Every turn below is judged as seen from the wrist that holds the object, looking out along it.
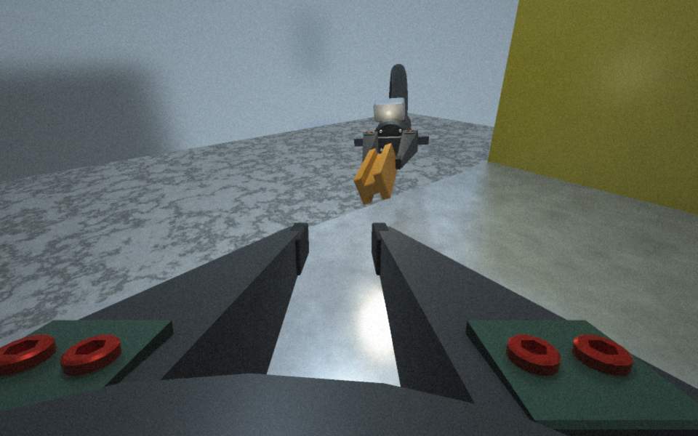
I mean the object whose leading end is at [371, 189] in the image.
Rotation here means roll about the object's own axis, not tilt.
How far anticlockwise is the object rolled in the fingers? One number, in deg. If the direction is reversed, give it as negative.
-17

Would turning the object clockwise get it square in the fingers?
no

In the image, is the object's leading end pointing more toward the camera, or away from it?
toward
